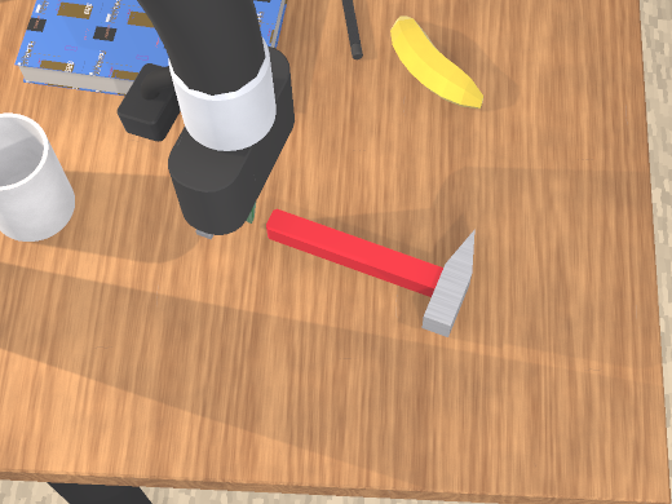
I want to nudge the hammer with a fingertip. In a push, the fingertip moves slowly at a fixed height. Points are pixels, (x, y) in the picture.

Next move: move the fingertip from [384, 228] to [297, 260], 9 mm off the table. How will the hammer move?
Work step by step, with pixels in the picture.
In the picture, it goes mostly left.
The center of mass is at [441, 285].
The push's line passes above the center of mass.
Pushing left, above the center of mass, turns it counterclockwise.
Answer: It slides, and turns counterclockwise by about 20° (seen from above).
